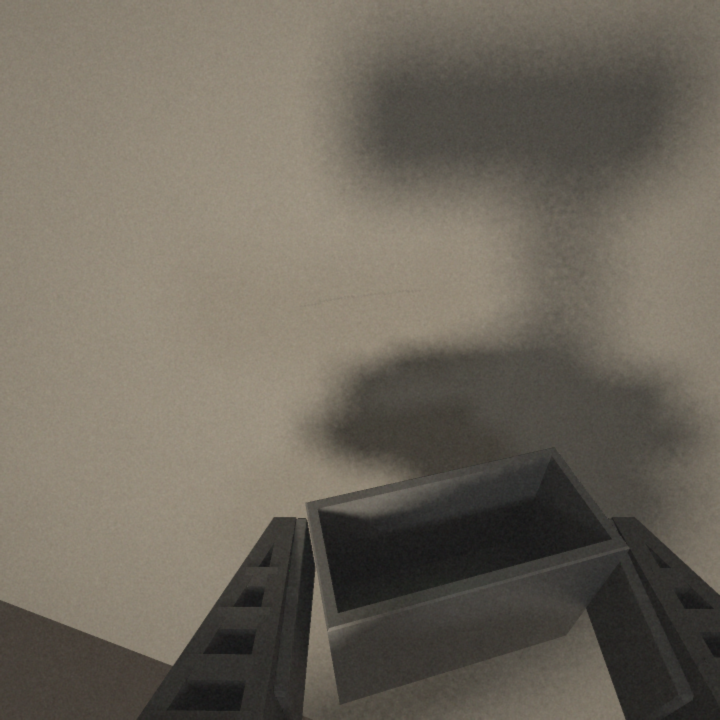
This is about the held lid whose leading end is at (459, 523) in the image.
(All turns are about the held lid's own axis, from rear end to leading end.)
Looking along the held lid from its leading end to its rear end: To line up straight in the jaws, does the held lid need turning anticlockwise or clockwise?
Clockwise
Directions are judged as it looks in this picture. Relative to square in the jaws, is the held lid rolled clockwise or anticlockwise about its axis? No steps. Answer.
Anticlockwise
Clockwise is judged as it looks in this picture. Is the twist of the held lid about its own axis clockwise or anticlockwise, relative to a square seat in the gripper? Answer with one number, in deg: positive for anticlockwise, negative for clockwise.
15
